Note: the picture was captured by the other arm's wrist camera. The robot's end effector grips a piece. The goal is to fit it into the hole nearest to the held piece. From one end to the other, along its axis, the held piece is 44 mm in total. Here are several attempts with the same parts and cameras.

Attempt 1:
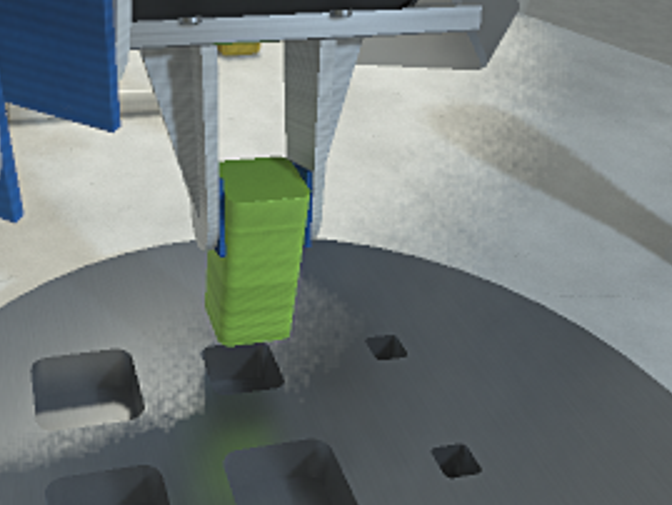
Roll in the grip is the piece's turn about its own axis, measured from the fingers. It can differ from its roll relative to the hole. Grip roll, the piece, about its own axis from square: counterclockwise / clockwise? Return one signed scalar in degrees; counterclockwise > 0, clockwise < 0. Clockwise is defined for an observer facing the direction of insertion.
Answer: 0

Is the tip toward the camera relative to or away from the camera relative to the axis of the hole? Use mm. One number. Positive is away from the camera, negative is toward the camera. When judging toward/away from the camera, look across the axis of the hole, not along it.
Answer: 0.0

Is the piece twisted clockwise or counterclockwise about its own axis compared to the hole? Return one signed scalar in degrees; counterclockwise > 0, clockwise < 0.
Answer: 0

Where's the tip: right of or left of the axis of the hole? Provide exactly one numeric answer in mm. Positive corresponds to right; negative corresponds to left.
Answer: 0.0

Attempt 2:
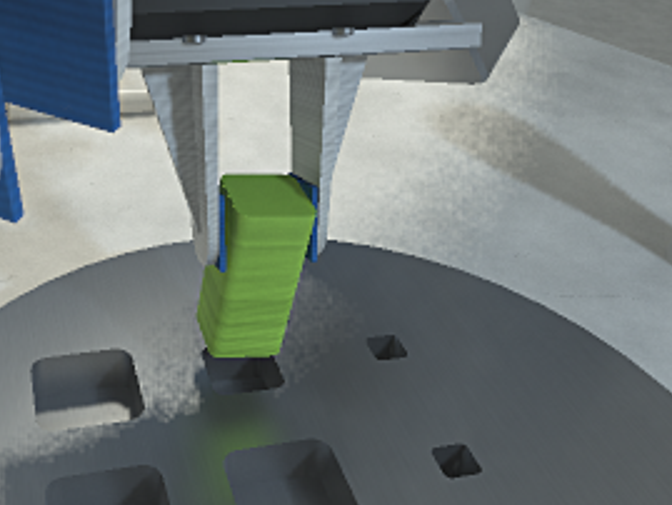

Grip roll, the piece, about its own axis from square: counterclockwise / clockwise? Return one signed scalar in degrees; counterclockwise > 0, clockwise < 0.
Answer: 0

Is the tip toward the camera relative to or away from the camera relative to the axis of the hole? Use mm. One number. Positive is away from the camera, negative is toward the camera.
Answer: -1.9

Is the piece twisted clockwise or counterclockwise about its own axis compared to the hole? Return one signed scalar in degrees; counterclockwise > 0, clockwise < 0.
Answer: 0

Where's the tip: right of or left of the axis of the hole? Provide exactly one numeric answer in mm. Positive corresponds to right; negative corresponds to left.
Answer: -2.2

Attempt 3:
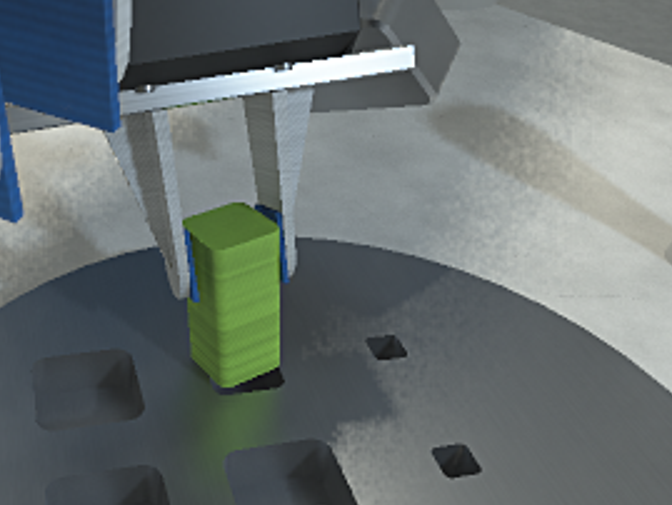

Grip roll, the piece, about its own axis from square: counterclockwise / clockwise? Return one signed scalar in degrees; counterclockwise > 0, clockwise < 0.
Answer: +14

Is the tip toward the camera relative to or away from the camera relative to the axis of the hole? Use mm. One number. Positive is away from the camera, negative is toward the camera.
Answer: +1.0

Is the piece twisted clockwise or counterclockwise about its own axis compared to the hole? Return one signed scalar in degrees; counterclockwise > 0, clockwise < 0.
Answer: +17

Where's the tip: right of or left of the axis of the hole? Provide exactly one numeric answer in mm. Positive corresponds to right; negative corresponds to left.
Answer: -2.2

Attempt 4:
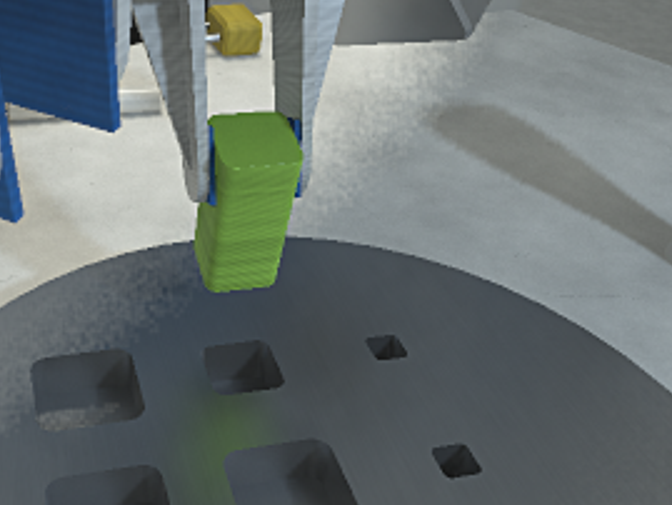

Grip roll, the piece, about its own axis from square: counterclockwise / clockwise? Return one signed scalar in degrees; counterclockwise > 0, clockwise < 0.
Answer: 0

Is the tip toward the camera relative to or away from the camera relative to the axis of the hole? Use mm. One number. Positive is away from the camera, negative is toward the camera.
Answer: +14.6

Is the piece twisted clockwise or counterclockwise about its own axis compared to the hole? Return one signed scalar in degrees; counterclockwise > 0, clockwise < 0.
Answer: 0

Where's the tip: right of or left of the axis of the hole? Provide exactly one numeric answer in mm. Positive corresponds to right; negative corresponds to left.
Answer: -4.9

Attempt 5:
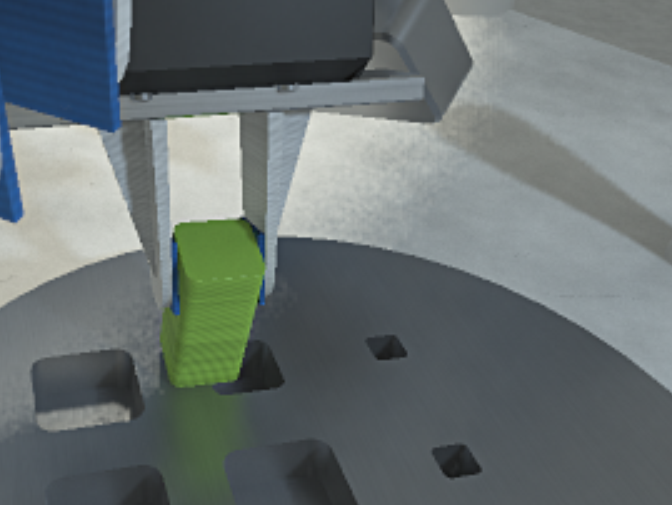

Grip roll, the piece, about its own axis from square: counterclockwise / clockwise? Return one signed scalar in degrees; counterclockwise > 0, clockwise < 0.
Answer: 0

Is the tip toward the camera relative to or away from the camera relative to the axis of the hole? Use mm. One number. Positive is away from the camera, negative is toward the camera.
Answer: +0.7

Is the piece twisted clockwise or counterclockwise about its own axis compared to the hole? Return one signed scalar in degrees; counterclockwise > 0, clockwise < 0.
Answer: 0

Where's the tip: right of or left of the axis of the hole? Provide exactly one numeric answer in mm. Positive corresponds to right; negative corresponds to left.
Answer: -12.6
